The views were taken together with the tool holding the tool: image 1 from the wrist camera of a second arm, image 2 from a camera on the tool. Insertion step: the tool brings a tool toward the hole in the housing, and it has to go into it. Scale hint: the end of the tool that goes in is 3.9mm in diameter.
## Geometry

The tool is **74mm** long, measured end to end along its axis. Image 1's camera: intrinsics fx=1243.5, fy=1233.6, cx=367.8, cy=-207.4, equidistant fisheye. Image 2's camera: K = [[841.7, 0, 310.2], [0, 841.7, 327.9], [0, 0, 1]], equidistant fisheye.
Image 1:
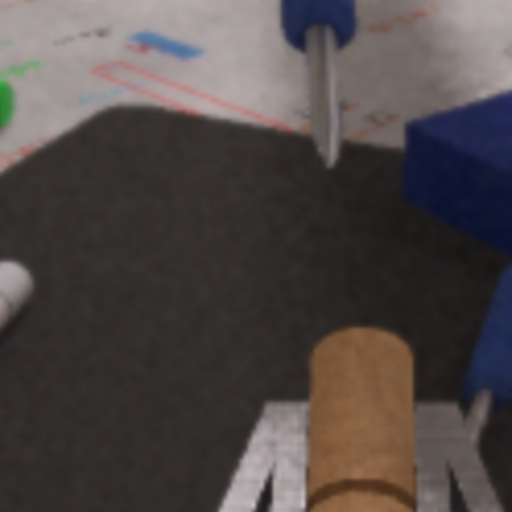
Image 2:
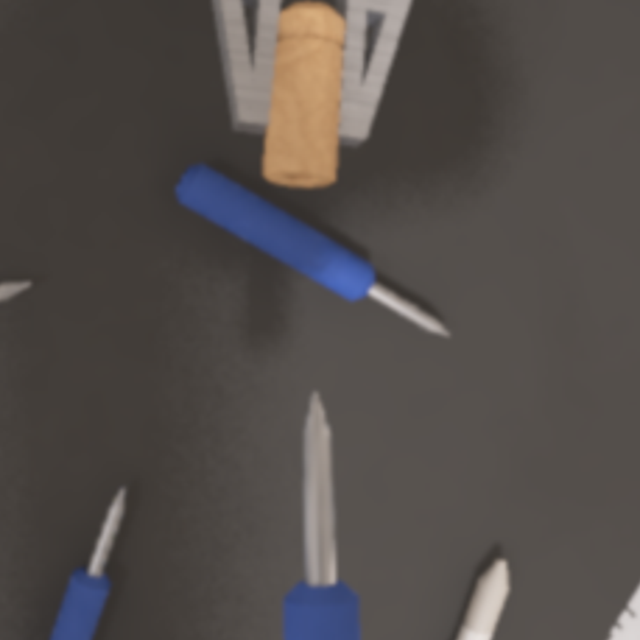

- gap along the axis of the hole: 2.74 cm
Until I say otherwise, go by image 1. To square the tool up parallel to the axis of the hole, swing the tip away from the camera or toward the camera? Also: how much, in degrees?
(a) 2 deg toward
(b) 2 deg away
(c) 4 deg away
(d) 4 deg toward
d
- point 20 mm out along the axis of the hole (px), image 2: [288, 332]
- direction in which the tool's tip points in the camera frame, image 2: [-0.03, -0.99, 0.11]
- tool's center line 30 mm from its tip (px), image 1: [318, 9]
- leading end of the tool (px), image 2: [315, 392]
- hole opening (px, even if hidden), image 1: [362, 357]
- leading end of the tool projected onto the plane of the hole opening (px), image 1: [322, 348]
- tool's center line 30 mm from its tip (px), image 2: [321, 625]
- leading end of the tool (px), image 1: [330, 167]
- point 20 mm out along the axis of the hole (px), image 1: [363, 219]
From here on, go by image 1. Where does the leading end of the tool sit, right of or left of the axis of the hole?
left
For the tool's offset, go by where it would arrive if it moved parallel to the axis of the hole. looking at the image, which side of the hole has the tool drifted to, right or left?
left
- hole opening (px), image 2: [299, 178]
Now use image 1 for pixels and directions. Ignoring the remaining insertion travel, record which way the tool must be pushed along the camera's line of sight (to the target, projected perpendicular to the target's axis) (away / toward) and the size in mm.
Away, 1.1 mm
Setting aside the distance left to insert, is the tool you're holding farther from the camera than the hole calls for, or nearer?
Nearer
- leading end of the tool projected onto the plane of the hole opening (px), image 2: [329, 180]
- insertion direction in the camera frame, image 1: [0.00, 0.38, -0.92]
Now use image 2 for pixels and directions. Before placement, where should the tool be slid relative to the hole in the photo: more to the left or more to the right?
It should be slid more to the left.
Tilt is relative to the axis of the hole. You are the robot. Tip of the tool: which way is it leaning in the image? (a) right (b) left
b
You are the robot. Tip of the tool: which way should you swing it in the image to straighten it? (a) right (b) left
a
